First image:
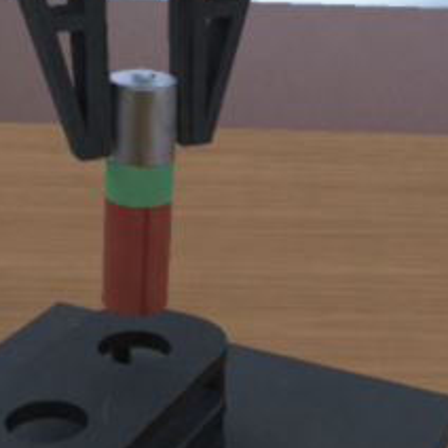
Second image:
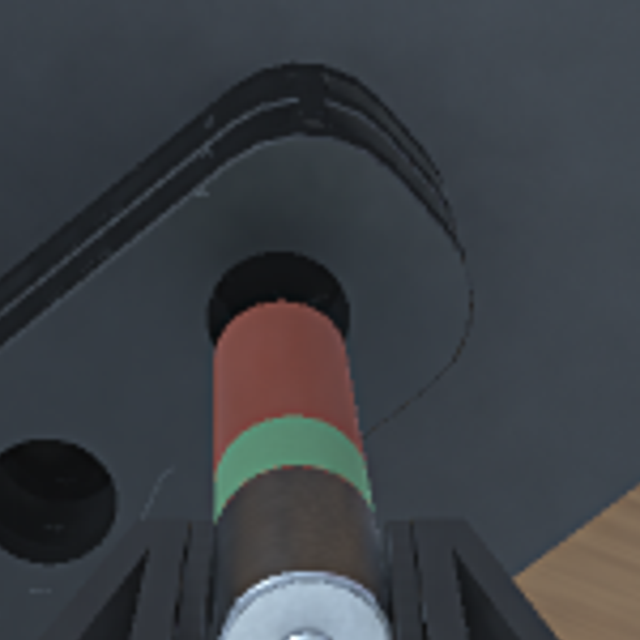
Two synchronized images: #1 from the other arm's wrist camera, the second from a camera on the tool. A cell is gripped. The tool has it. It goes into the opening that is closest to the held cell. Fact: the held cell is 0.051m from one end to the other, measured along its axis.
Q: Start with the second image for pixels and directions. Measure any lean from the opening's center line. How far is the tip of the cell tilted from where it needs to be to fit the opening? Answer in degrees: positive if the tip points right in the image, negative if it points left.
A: -2°
